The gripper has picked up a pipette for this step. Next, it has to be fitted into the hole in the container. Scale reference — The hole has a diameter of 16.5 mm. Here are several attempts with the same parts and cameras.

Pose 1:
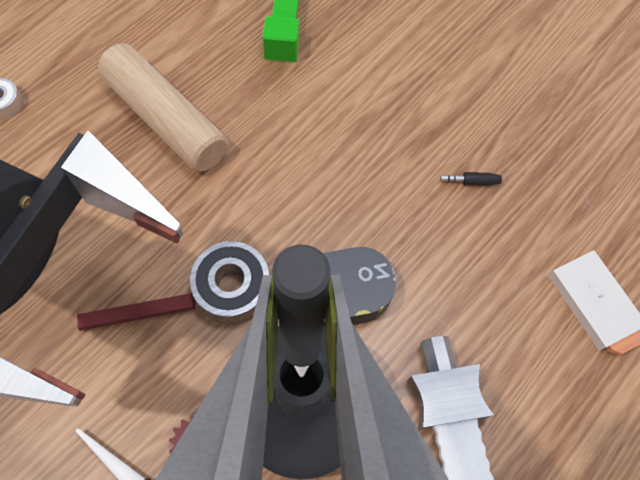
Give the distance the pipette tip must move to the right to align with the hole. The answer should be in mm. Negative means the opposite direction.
0

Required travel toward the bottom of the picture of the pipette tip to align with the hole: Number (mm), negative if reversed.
0
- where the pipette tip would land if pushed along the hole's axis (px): (301, 374)

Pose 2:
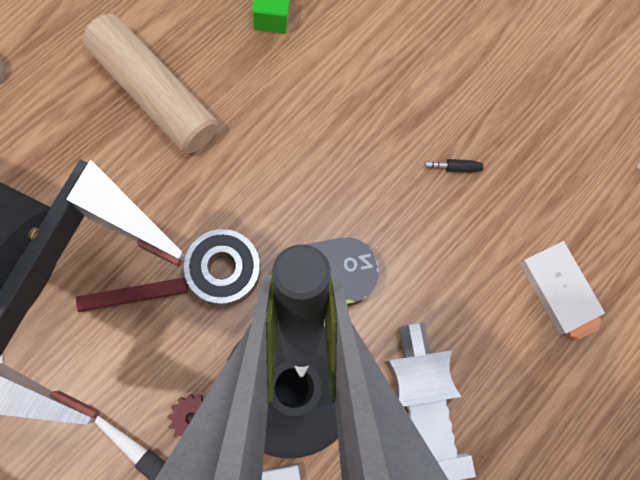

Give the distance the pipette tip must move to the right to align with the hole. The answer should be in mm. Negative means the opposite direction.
-2

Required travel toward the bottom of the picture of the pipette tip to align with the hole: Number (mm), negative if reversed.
5
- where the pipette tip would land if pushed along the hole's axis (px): (298, 374)

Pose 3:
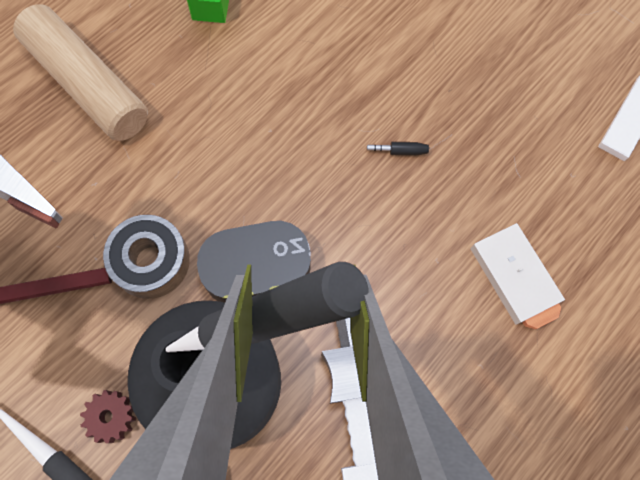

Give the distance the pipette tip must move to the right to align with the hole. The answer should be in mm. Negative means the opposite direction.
3

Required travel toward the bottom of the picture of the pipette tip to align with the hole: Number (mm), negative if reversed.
3
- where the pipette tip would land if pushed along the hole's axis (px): (173, 352)

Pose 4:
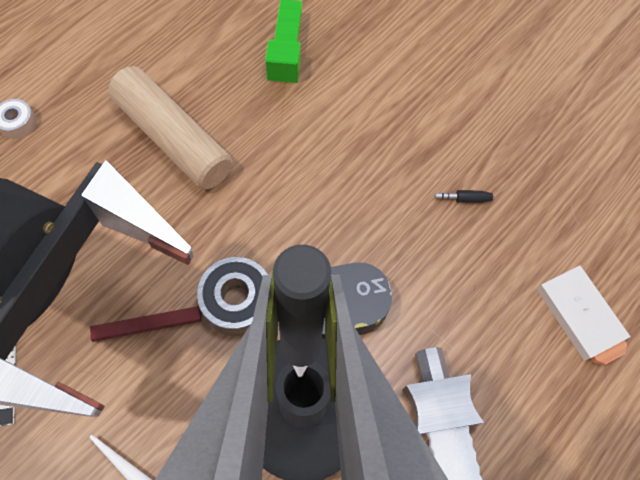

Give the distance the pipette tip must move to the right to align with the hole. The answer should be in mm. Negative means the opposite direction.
2

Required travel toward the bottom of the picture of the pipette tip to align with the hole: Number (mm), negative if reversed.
1
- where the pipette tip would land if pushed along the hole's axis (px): (300, 383)

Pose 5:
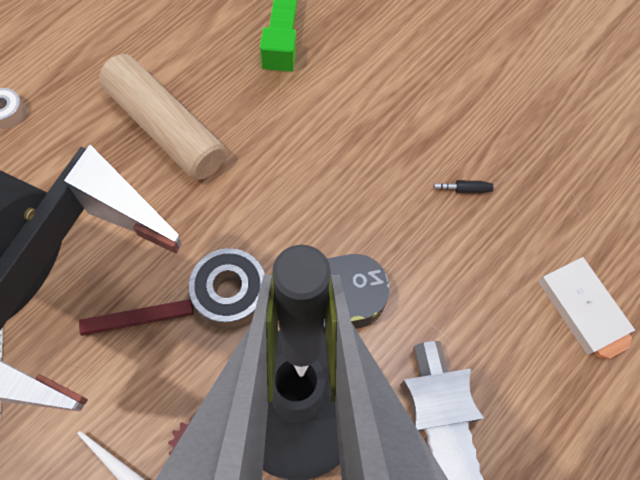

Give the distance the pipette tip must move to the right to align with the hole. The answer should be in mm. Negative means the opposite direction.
-2

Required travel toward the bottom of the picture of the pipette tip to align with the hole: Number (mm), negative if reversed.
1
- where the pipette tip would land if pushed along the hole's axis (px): (301, 378)

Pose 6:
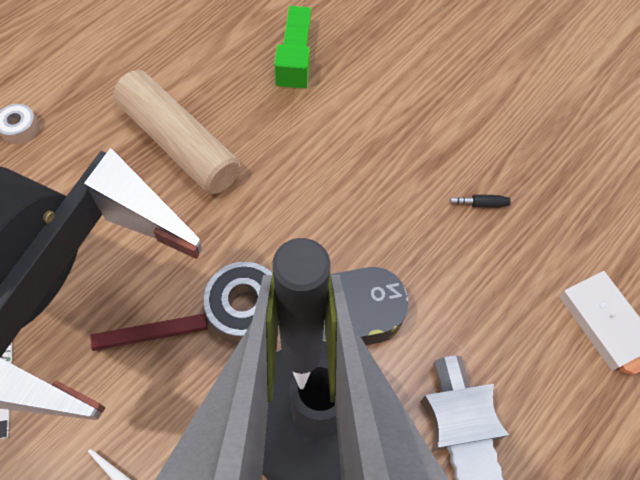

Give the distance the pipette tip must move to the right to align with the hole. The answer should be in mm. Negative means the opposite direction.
7

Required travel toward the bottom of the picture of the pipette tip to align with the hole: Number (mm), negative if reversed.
0
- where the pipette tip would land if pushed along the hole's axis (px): (301, 388)

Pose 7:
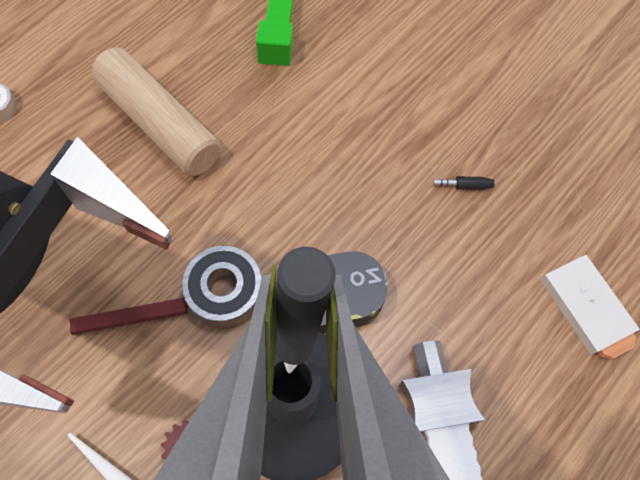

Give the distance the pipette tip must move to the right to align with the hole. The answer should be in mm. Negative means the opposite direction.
0

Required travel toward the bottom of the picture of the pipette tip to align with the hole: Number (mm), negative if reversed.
3
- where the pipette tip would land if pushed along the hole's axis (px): (289, 371)

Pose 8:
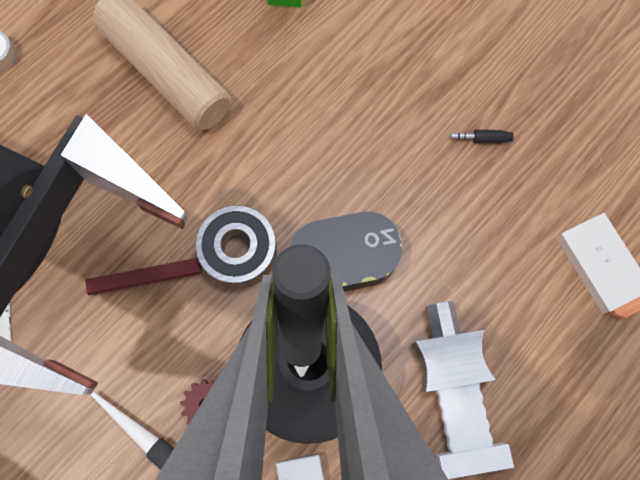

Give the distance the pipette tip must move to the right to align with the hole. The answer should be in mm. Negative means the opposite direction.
3

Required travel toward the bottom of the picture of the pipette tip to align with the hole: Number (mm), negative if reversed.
-6
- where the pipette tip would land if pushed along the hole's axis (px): (301, 374)
